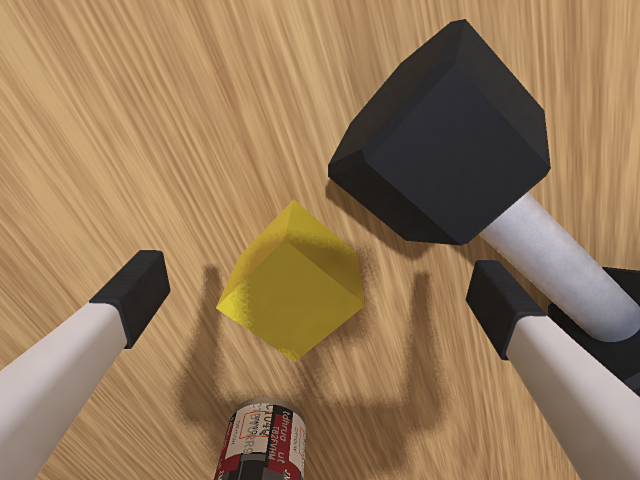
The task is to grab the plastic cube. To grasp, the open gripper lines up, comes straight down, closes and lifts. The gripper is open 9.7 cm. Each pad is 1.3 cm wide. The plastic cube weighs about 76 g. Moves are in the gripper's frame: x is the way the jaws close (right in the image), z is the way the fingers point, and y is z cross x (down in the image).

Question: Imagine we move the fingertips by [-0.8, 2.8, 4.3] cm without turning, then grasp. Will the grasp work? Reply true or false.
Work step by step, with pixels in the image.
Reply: Open fingertips: [198, 273] and [404, 280]
Their height above the table: 2.2 cm
Way in: clear.
The fingers overlap it by 2.2 cm from their tips.
Width at the pads: 6.1 cm
Once gripped, the pads press on it head-on.
Weight: about 76 g
Center of mass: [294, 277], 0.1 cm horizontally from the middle of where it's gripped
The pads can hold that.
Answer: true

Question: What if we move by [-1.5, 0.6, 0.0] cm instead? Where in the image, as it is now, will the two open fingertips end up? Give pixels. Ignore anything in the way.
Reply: [125, 284] and [421, 293]
